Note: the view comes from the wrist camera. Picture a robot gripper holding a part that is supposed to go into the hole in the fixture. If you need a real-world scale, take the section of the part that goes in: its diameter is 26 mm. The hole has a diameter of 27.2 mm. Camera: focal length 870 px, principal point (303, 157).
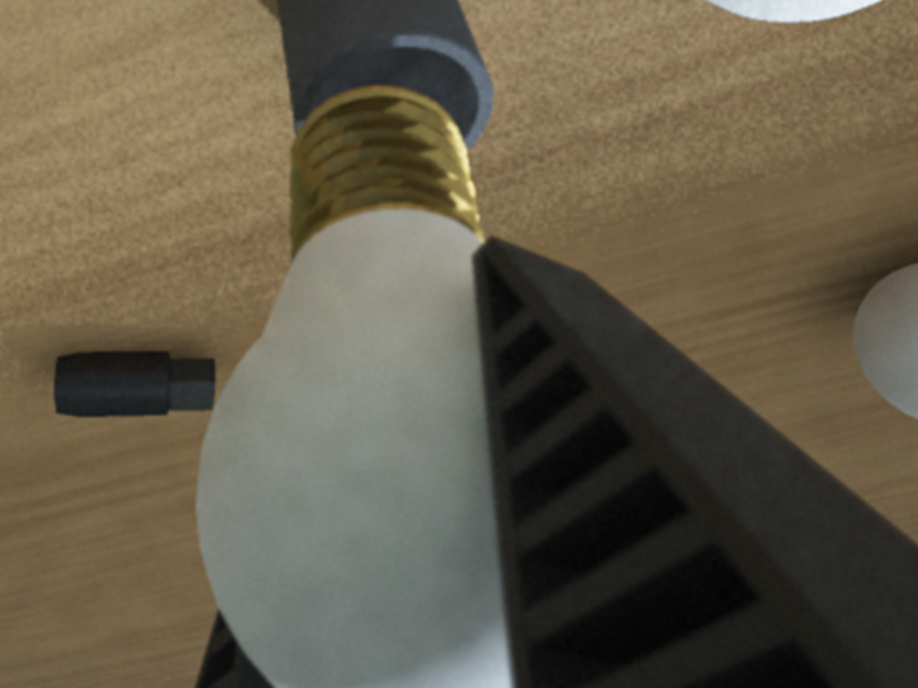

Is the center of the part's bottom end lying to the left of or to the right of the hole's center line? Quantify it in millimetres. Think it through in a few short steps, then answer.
Leading end at (375, 150), hole at (394, 116)
Gap along the axis ≈ 8.8 mm
Pushed straight in, it lands at (367, 113)
Its miss has a component of 25.5 px to the left
Scale that way ≈ 6.38 px/mm
Offset = 25.5 / 6.38 = 4.0 mm
Answer: Left, 4.0 mm
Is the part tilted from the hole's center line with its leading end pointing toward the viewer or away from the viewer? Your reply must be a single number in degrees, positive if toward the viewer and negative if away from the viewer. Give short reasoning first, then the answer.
Leading end at (375, 150)
50 mm back along its center line: (409, 454)
If it were straight, that would be at (449, 464)
The difference has a component of 15.9 px toward the viewer
At about 4.4 px/mm, that's 15.9 / 4.4 = 3.6 mm
Its tail end leans asin(3.6 / 50) = 4° that way, so its leading end points away from the viewer
Answer: -4
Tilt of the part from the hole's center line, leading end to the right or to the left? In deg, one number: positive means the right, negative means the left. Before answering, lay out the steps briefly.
Leading end at (375, 150)
50 mm back along its center line: (409, 454)
If it were straight, that would be at (449, 464)
The difference has a component of 35.4 px to the left
At about 9.35 px/mm, that's 35.4 / 9.35 = 3.8 mm
Its tail end leans asin(3.8 / 50) = 4° that way, so its leading end points to the right
Answer: 4
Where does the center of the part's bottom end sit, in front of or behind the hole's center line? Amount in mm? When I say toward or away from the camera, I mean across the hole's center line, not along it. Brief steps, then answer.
Leading end at (375, 150), hole at (394, 116)
Gap along the axis ≈ 8.8 mm
Pushed straight in, it lands at (367, 113)
Its miss has a component of 9.8 px toward the viewer
Scale that way ≈ 4.72 px/mm
Offset = 9.8 / 4.72 = 2.1 mm
Answer: In front, 2.1 mm
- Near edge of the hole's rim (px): (378, 50)
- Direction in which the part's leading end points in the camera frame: [-0.01, -0.65, 0.76]
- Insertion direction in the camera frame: [-0.10, -0.69, 0.72]
